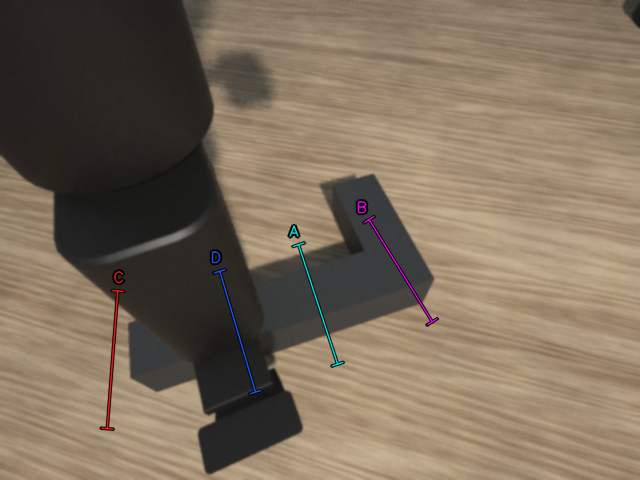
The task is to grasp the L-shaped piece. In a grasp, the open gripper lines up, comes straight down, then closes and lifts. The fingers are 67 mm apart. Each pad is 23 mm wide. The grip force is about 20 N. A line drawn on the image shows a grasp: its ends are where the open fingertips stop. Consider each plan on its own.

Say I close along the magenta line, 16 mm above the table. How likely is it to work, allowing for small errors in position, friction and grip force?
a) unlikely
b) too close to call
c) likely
a

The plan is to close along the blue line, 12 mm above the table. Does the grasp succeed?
Yes

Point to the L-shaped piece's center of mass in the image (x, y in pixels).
(310, 287)

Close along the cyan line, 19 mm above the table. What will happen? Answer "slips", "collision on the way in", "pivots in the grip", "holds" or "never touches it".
holds
